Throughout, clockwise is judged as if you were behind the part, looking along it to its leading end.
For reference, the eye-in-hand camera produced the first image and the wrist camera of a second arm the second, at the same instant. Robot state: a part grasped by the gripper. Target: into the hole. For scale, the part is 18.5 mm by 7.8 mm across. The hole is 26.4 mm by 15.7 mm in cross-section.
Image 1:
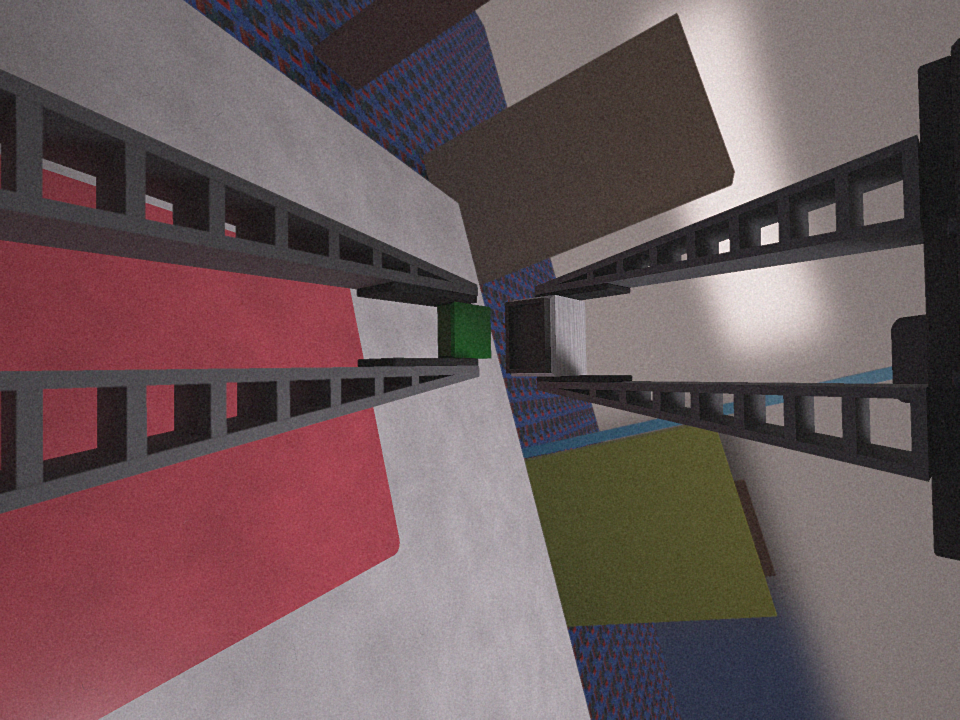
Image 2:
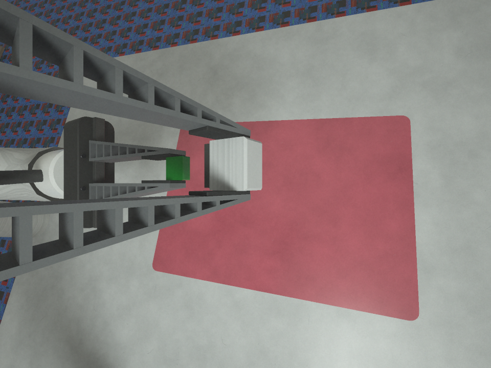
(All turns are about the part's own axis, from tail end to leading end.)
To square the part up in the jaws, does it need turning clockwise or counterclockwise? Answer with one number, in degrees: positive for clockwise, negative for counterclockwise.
0.0
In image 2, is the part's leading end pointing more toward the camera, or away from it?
Toward
